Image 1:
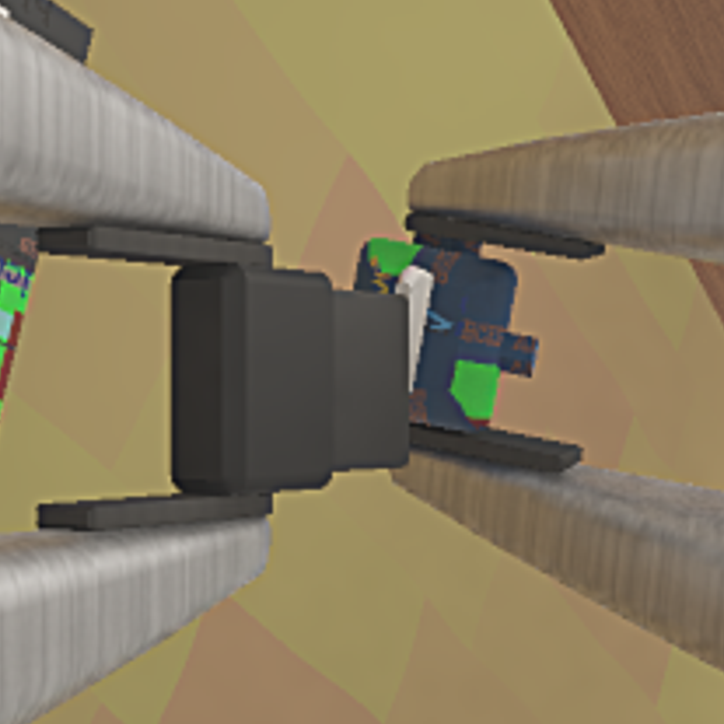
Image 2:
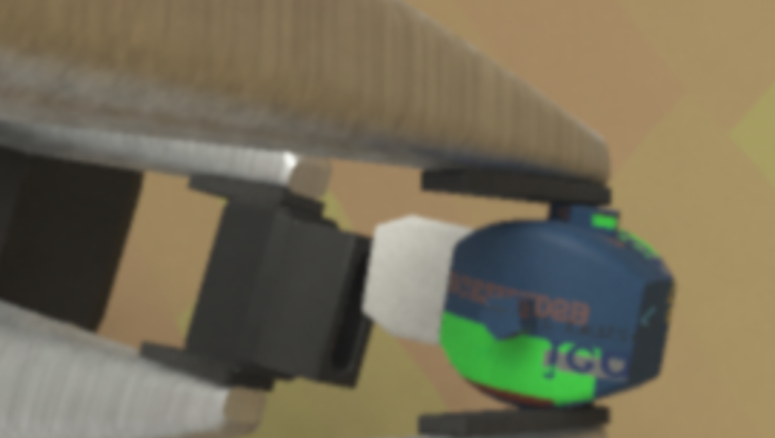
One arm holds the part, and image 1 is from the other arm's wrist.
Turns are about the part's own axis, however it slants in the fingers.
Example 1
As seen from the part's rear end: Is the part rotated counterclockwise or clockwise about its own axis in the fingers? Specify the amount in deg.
Counterclockwise, 4.0°
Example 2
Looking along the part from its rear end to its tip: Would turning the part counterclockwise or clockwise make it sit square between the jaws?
Clockwise
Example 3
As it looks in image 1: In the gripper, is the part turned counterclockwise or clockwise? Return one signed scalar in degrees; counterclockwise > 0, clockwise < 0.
-4.0
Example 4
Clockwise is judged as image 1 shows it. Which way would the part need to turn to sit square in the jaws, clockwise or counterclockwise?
Counterclockwise
